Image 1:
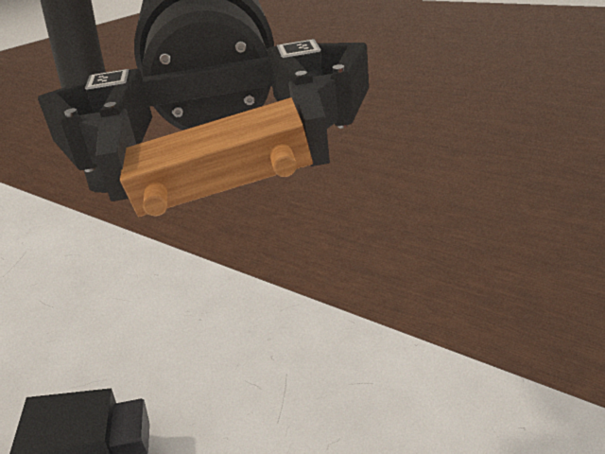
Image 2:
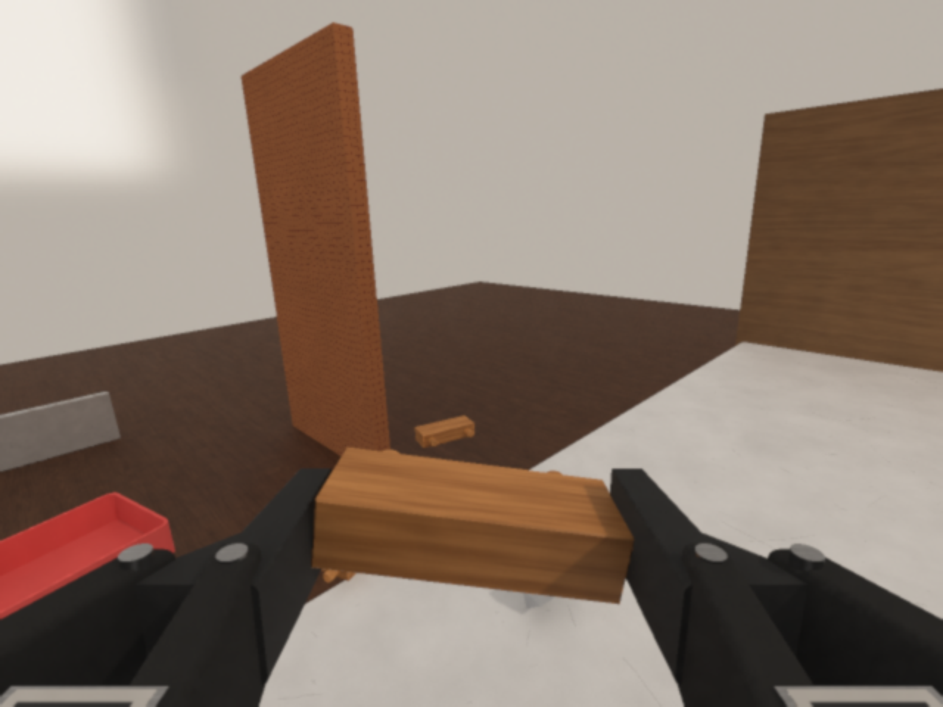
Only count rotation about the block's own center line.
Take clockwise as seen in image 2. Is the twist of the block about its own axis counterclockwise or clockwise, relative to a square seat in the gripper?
clockwise

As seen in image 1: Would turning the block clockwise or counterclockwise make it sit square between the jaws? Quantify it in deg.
clockwise, 8 degrees
